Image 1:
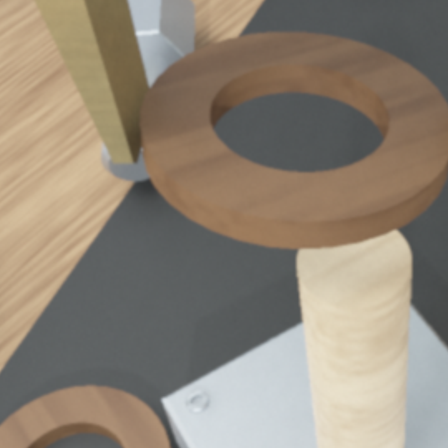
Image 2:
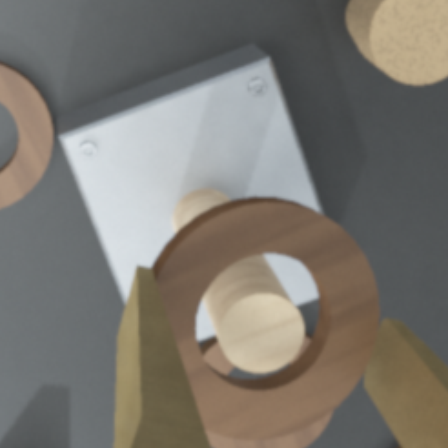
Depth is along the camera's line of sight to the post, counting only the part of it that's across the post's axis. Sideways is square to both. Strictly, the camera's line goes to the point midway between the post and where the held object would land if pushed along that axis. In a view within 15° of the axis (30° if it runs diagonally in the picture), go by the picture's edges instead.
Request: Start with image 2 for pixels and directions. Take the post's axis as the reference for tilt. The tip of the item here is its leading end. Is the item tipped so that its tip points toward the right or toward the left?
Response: Its tip points toward the left.
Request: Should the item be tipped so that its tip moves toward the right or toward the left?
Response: Its tip should move toward the right.
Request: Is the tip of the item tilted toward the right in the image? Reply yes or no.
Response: no
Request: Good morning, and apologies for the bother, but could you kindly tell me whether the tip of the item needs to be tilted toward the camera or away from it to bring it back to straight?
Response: Toward
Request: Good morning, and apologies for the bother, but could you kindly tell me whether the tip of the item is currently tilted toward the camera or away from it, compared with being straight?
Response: Away
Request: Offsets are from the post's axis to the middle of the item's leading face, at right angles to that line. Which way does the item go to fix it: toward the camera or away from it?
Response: Away from the camera, 12.0 mm.
